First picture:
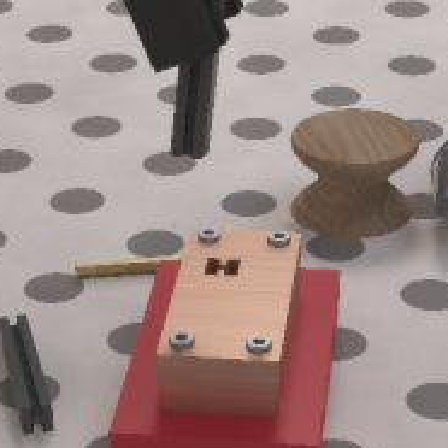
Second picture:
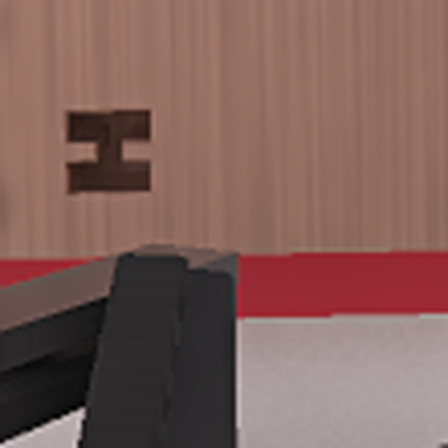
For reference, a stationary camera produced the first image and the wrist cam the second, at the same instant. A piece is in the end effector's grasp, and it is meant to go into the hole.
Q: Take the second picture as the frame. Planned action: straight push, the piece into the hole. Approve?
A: Not yet. Tilt the piece's back end 17° to the right and 5° toward the bottom of the picture, pivoting on its leading end. Roll it 4° anticlockwise, as seen from its back end. Move the piece 11.4 mm to the left and 6.6 mm toward the top of the picture. Then slide it straight in.
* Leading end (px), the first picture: (189, 155)
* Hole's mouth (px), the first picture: (222, 267)
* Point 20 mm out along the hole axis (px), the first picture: (222, 196)
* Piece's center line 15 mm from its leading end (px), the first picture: (196, 91)
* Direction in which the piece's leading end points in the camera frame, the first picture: [-0.10, 0.91, 0.40]
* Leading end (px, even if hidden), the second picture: (195, 292)
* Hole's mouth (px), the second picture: (108, 151)
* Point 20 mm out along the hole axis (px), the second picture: (85, 186)
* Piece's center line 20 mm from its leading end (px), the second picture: (102, 325)
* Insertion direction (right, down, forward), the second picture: [-0.09, -0.10, 0.99]
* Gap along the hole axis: 36.3 mm
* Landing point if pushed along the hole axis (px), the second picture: (222, 214)
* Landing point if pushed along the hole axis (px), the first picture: (191, 287)
